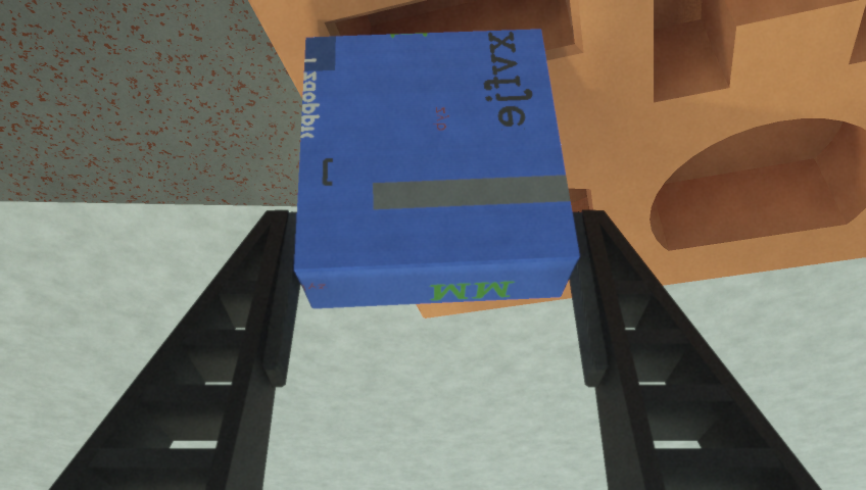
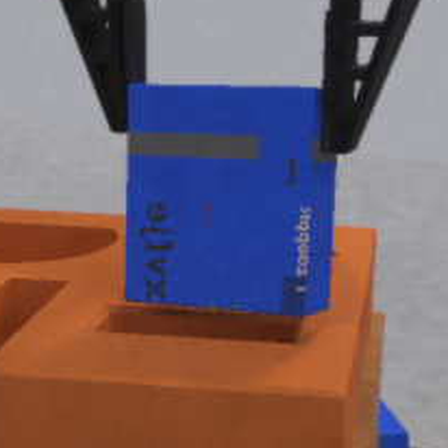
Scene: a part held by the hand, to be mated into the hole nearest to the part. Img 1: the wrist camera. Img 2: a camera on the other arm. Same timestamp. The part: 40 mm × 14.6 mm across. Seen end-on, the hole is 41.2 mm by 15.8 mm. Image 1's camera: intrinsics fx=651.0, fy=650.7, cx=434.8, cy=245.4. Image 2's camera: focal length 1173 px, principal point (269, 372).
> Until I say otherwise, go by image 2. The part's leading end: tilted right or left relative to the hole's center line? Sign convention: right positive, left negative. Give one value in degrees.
-2

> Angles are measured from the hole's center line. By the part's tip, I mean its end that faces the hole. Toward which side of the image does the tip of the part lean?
Left

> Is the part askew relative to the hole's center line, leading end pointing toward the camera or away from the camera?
Toward

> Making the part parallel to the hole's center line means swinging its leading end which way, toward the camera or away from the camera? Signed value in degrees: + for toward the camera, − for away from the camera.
-11

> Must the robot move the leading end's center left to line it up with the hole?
Yes

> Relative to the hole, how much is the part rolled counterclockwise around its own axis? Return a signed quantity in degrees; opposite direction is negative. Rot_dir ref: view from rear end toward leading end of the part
-15

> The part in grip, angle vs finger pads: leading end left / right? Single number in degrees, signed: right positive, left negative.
3

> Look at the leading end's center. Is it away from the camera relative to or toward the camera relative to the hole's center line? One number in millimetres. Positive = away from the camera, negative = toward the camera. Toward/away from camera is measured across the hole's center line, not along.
-0.6
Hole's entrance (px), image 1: (456, 37)
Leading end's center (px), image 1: (424, 61)
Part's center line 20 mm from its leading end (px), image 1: (429, 153)
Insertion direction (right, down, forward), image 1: [0.00, -0.80, 0.60]
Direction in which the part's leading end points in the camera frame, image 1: [-0.05, -0.89, 0.45]
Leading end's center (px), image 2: (226, 305)
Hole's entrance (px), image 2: (196, 323)
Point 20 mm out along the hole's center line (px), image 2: (196, 229)
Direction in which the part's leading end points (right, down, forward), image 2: [-0.04, 0.98, 0.17]
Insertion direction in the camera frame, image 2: [-0.02, 0.94, 0.35]
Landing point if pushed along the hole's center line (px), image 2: (226, 324)
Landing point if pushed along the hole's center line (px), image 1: (424, 47)
